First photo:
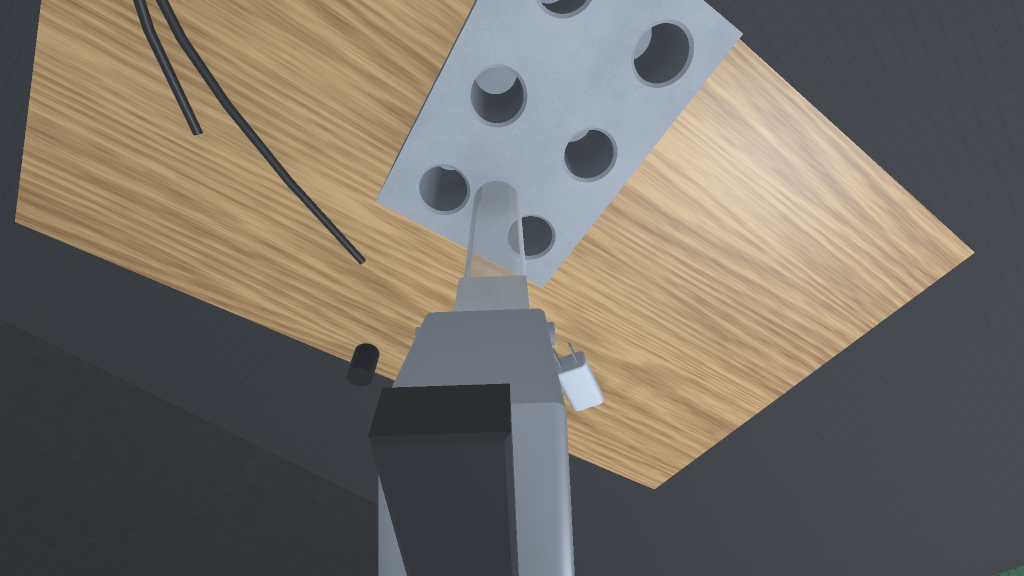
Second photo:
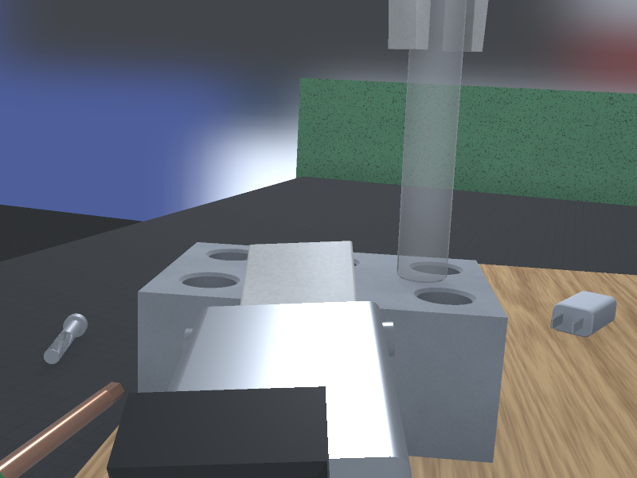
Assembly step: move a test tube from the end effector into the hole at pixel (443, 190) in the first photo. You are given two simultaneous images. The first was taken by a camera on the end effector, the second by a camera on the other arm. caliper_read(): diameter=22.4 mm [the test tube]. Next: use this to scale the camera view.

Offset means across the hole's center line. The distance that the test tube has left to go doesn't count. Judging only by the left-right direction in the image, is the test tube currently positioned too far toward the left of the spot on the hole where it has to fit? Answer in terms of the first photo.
No
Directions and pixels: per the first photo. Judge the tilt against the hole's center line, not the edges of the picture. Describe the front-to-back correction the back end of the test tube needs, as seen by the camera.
Leaning away from the camera
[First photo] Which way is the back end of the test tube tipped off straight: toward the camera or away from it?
The back end is tipped toward the camera.
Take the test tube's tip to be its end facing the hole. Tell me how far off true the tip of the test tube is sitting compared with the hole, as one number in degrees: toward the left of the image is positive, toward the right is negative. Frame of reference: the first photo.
-1.5°
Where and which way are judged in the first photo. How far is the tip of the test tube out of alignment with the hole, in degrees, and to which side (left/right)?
1.5 degrees, right
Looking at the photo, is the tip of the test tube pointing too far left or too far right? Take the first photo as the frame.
It's pointing too far right.
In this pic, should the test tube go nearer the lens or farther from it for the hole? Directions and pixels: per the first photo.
Nearer
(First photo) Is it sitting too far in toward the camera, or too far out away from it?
Too far out away from it
